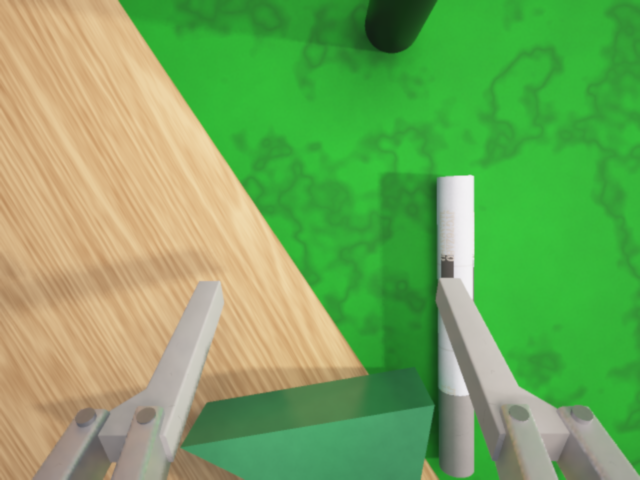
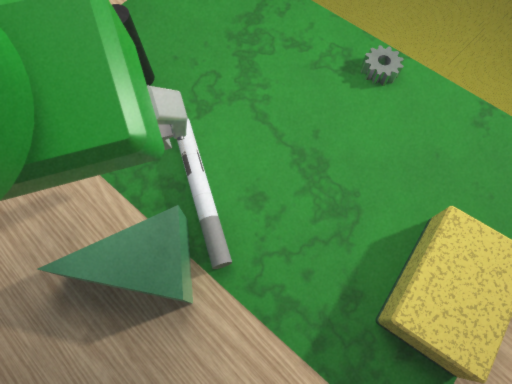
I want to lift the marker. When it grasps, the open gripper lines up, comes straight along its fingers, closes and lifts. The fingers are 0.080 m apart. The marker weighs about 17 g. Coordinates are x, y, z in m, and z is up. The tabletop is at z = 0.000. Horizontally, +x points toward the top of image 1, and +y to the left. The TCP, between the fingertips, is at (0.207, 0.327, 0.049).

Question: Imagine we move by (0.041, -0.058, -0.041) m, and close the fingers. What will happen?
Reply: It's held firmly, and lifts cleanly.

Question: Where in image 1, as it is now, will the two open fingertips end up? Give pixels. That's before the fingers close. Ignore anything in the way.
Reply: (369, 184) and (546, 181)
